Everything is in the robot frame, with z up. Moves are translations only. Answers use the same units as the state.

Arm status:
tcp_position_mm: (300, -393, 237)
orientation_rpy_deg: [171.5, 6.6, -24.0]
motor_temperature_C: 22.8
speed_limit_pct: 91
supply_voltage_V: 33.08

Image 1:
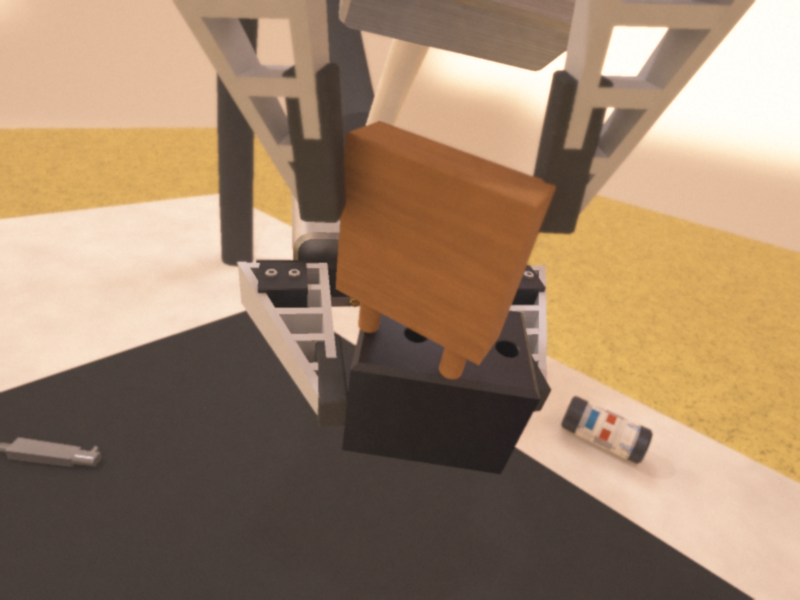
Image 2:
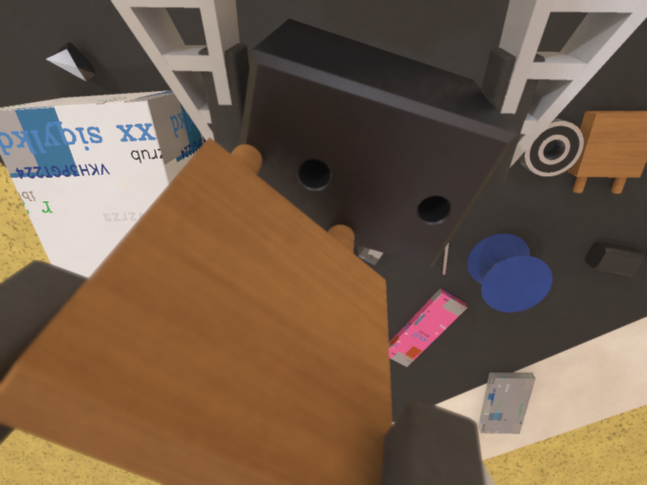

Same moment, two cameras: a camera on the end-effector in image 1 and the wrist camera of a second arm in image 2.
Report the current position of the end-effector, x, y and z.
(300, -393, 237)
